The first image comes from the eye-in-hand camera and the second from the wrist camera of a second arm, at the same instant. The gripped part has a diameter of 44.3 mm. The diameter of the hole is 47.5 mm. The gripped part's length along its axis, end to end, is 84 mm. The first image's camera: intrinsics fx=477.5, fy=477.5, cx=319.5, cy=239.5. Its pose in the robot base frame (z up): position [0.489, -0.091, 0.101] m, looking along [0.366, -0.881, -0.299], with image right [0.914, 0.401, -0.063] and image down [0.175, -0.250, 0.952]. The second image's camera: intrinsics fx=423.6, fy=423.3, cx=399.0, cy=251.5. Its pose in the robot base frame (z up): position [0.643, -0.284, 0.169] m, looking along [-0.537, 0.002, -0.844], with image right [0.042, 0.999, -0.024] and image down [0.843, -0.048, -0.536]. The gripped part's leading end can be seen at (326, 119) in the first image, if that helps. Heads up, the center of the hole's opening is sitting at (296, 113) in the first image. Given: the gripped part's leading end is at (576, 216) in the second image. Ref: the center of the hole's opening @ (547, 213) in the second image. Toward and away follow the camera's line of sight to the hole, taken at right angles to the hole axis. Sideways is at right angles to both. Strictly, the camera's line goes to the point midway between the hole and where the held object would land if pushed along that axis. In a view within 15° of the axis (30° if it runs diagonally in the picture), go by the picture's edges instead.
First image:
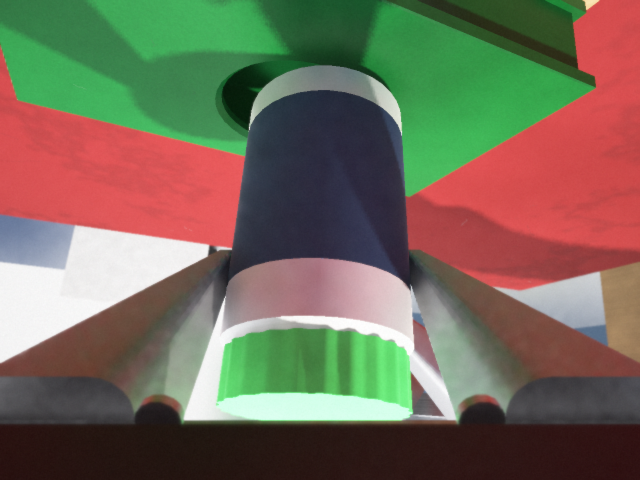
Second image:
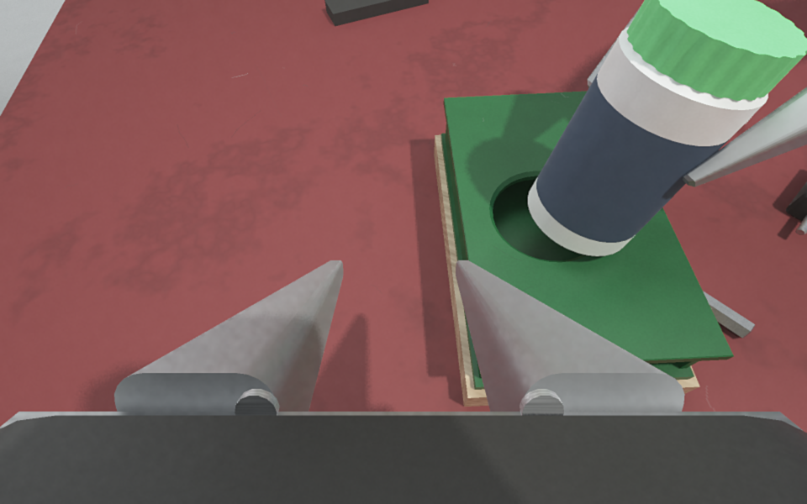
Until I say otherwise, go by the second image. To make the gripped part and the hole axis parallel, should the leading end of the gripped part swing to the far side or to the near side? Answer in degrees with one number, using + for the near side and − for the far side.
-8.4

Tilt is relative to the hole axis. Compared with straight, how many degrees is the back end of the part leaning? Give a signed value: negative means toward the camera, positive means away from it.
+8.4°

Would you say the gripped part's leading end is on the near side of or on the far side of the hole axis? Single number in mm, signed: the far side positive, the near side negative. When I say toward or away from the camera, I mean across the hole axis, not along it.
0

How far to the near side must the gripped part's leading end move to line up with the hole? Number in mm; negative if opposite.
0

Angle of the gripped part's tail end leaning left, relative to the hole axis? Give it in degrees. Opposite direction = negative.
-7.1

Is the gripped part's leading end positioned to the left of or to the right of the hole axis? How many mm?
11 mm right

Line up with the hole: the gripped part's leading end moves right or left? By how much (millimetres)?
11 mm left
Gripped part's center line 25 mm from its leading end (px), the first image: (323, 188)
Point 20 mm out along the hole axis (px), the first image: (291, 170)
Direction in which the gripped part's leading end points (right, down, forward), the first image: [0.04, -0.88, 0.47]
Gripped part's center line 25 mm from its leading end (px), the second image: (608, 173)
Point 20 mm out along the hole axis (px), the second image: (560, 183)
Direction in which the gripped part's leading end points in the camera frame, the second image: [-0.16, 0.58, 0.80]
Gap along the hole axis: 5 mm
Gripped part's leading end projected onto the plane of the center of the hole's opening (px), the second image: (572, 223)
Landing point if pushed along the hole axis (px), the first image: (327, 104)

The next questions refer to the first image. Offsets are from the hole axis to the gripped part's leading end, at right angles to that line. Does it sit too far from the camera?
No.

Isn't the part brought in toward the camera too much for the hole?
Yes
